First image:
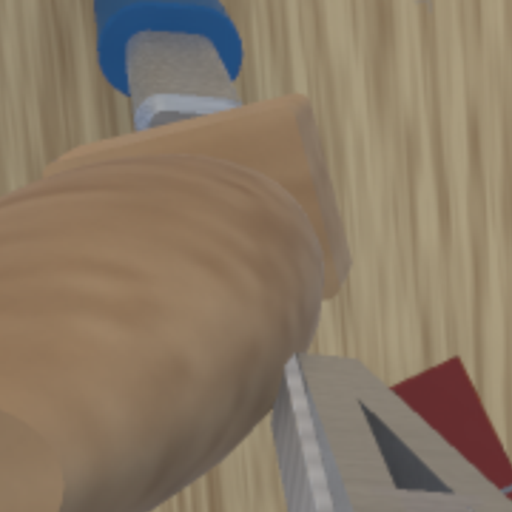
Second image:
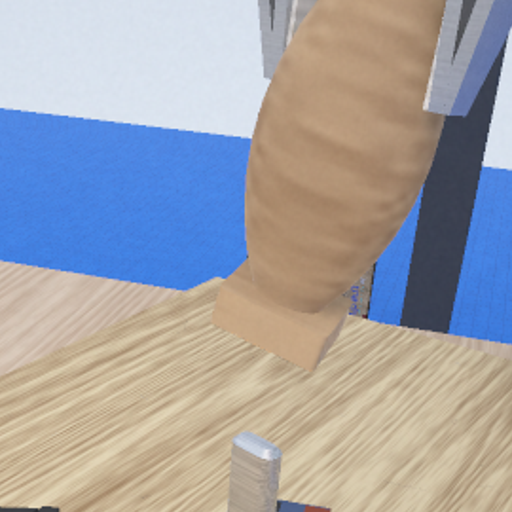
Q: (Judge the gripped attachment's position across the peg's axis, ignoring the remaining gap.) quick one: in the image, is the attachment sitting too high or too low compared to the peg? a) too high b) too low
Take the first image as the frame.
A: b
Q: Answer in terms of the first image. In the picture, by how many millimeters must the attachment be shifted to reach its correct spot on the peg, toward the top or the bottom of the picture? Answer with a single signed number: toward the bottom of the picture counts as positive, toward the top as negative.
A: -3 mm
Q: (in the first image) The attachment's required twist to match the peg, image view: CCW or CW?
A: CW
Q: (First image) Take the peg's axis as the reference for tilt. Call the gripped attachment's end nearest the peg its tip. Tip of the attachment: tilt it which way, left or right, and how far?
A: 16° to the left
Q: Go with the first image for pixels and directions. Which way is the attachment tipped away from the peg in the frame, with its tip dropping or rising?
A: dropping
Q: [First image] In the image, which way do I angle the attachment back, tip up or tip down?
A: Tip up
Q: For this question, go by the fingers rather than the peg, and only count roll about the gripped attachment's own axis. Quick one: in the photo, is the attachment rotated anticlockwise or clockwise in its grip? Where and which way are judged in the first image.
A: It's rotated anticlockwise in its grip.
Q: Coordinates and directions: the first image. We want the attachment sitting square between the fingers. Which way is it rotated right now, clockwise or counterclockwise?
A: Right now it's rotated counterclockwise, by 21°.
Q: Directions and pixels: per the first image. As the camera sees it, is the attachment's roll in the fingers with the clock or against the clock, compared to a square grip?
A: against the clock
